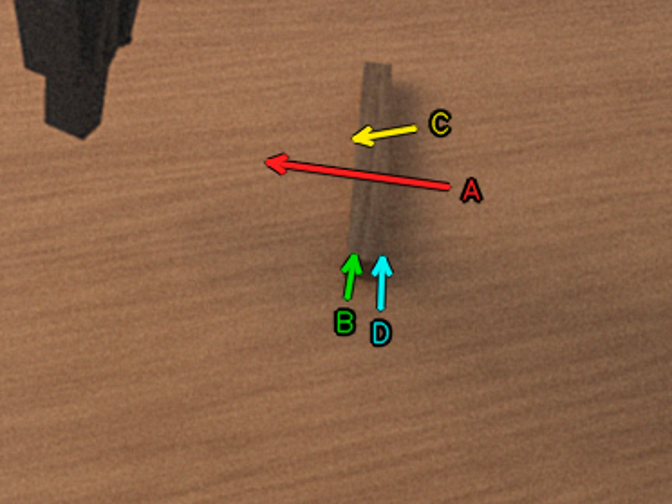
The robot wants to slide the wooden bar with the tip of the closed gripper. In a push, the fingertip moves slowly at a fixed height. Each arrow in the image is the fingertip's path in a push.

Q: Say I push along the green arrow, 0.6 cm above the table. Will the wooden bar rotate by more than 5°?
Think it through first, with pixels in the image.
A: The push goes from [347, 297] to [354, 256].
In the image, it goes mostly up.
The center of mass is at [371, 154].
The push's line passes through the center of mass.
Pushing up, through the center of mass, slides it with almost no turn.
Answer: No
